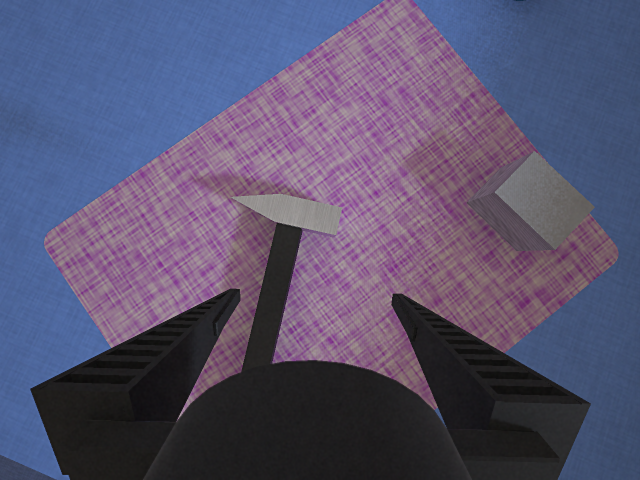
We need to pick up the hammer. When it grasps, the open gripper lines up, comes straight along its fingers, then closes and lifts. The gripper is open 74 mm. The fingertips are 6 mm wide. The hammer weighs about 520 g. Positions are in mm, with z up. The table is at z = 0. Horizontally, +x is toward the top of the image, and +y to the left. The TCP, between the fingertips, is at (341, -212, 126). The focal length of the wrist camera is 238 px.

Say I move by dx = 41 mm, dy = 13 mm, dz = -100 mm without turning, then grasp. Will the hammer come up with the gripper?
No

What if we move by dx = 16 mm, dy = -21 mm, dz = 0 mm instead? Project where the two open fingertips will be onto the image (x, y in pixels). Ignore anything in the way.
(284, 261) and (433, 266)

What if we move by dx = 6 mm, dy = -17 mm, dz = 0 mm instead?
(274, 282) and (424, 287)

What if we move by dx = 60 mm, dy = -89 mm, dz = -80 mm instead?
(378, 207) and (465, 210)

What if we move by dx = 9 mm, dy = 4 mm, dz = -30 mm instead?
(249, 272) and (369, 276)
